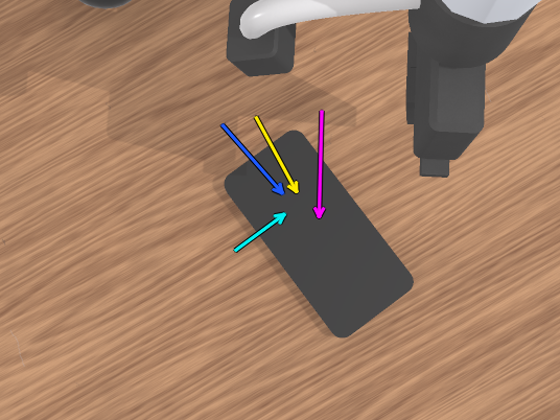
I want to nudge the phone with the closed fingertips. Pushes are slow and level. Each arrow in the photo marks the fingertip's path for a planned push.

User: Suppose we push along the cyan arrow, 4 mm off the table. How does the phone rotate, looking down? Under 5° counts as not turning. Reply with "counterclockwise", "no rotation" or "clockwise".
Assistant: clockwise
